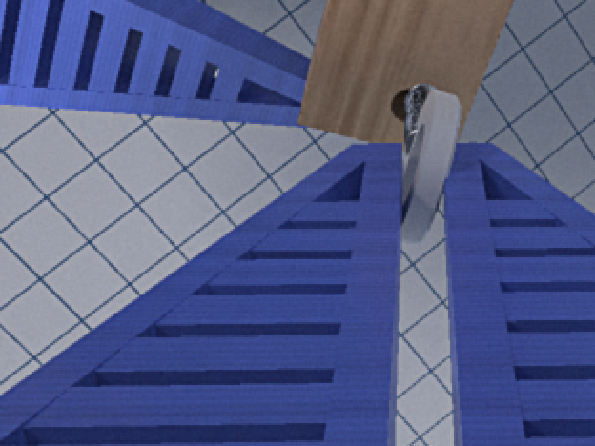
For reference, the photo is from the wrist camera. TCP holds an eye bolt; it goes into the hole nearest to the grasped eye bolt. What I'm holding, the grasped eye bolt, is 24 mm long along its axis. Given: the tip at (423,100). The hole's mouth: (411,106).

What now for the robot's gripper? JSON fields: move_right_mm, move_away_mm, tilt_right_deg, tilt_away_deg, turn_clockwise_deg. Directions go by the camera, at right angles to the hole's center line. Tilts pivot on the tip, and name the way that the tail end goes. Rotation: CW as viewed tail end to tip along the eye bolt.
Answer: {"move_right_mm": -1.3, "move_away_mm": 1.1, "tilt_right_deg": 0, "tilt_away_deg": 10, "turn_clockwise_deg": 0}
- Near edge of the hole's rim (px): (411,88)
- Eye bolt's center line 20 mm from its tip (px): (424,183)
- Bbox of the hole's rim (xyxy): [390, 88, 431, 123]
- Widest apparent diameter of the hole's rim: 41 px
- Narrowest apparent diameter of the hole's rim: 35 px
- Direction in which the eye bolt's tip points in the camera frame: [-0.03, -0.44, 0.90]

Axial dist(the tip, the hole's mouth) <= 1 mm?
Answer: Yes
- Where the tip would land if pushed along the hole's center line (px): (423,97)
